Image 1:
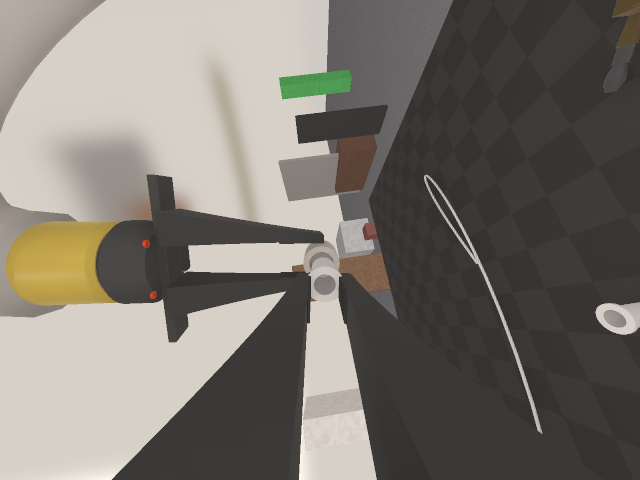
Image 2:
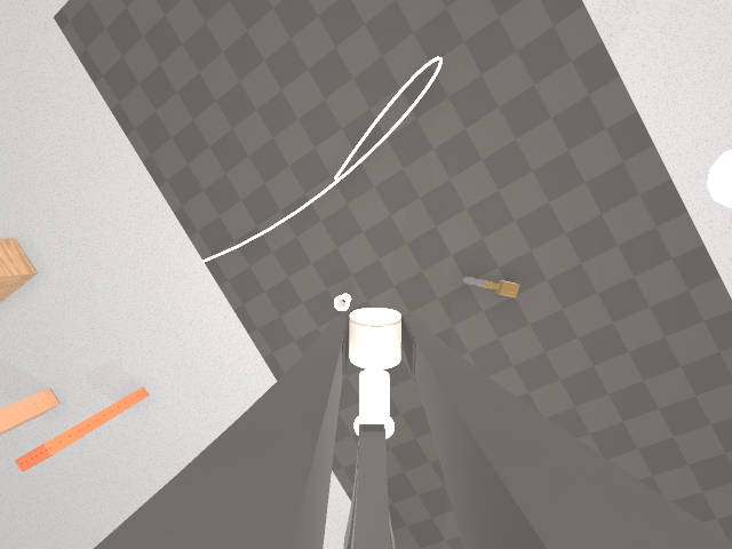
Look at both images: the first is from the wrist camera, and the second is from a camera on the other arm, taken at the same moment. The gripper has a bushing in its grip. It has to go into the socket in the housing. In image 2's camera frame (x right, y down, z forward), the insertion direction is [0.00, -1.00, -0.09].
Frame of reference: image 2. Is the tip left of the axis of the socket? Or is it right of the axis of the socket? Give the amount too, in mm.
0 mm
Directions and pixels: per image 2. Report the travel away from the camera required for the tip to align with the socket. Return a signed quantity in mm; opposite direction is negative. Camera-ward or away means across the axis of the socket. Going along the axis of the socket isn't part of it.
-1
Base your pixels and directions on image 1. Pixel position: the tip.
(323, 268)
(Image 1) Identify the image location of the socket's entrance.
(321, 264)
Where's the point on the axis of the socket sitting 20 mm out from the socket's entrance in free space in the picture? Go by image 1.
(322, 273)
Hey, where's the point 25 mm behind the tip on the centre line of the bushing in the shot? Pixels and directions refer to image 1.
(324, 282)
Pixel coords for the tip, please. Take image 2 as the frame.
(374, 374)
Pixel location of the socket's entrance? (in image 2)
(375, 358)
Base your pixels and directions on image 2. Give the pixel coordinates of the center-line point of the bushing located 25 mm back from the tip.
(374, 421)
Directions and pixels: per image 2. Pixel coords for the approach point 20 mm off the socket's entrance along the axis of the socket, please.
(375, 396)
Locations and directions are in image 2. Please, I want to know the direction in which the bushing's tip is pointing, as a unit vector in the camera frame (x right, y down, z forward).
[0.00, -1.00, -0.08]
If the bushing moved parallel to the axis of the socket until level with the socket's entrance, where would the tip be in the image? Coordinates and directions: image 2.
(374, 358)
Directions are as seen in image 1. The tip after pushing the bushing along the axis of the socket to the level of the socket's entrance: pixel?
(322, 264)
